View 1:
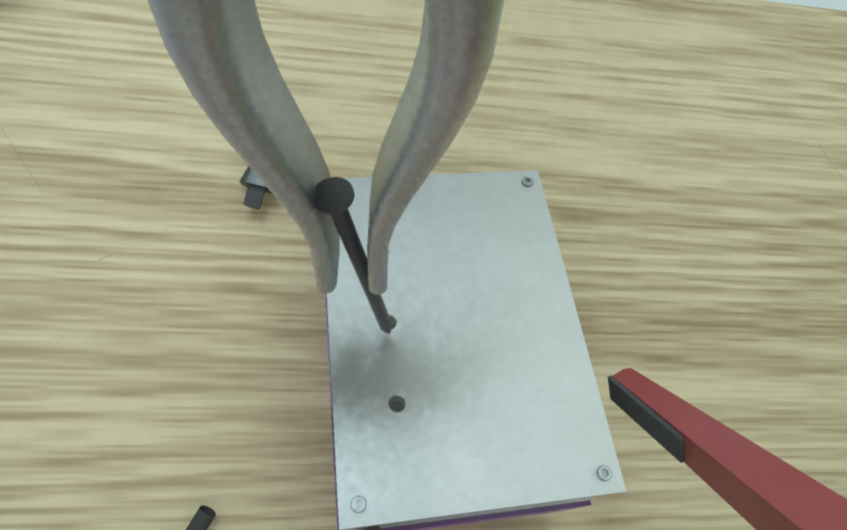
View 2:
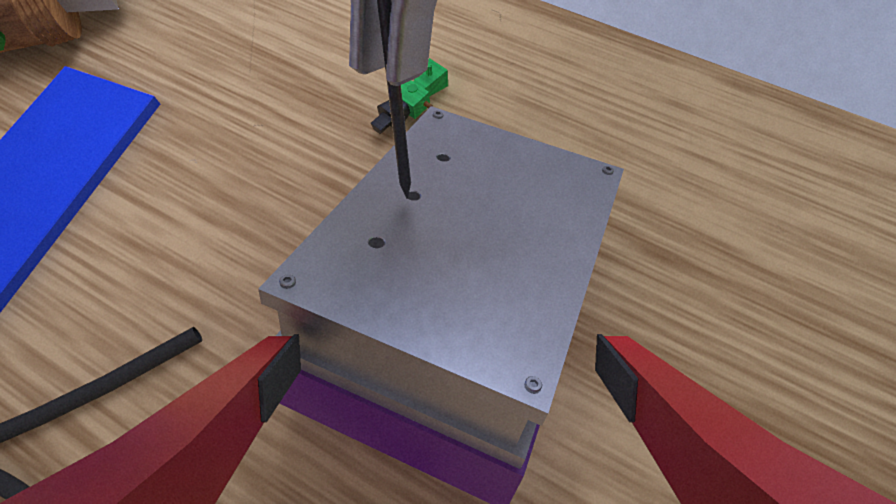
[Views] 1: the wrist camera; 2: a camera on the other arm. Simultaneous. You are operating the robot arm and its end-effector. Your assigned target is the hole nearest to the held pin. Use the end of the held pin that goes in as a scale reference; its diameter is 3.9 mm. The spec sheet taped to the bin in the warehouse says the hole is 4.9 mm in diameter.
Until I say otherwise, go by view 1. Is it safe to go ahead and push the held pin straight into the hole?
Not yet. Swing the held pin's tail end 12 degrees to the right, pivoting on its tip. Shift the held pin 0.7 mm to the left and 4.4 mm further from the camera. Then guide it straight in.
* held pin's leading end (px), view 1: (389, 333)
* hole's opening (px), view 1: (388, 322)
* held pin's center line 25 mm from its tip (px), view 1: (375, 299)
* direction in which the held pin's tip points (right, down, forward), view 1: [0.11, 0.48, 0.87]
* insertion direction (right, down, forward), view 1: [-0.10, 0.46, 0.88]
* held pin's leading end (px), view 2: (407, 198)
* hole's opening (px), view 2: (413, 195)
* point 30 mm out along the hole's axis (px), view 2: (420, 116)
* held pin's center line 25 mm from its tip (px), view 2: (398, 127)
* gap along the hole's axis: 1.8 mm
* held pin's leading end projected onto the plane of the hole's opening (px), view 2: (406, 202)
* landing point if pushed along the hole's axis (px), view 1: (388, 335)
